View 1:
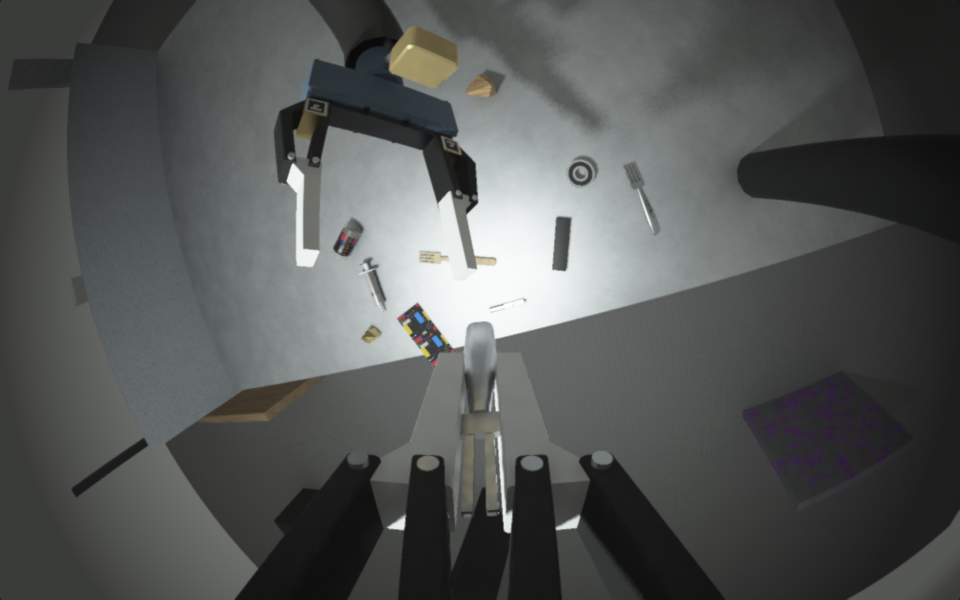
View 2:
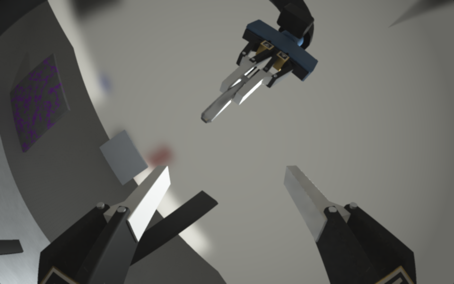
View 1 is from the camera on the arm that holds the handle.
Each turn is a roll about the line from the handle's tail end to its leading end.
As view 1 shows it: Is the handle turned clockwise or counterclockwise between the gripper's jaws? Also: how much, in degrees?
Counterclockwise, 6°
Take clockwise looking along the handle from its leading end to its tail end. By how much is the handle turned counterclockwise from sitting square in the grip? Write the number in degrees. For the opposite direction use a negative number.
-6
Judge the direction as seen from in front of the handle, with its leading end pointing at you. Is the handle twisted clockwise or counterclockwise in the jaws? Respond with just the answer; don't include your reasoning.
Clockwise
